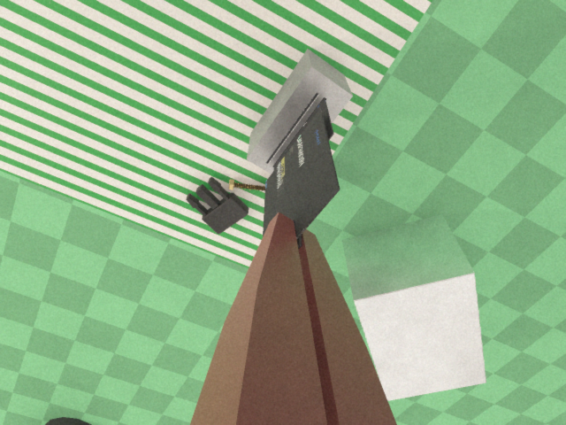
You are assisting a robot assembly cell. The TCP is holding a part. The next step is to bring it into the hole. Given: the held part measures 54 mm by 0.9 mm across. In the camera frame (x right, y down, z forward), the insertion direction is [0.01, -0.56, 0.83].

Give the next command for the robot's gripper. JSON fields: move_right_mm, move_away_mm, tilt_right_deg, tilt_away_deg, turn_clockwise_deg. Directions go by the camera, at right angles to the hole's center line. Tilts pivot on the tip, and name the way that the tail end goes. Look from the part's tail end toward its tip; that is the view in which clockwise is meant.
{"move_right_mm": 0.0, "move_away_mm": 0.0, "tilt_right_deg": 0, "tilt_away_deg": 0, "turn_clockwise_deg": 0}

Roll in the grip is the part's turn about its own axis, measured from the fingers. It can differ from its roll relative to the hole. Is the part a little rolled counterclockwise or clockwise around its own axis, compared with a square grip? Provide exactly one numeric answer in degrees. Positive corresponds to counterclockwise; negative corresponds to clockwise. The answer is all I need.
3
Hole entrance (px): (291, 130)
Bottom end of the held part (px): (292, 147)
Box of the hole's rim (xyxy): [267, 94, 317, 162]
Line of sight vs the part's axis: 25 degrees
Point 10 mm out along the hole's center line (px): (291, 136)
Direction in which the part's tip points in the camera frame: [0.00, -0.56, 0.83]
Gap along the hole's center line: 25 mm
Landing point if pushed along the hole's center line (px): (291, 129)
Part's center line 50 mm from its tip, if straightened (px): (293, 192)
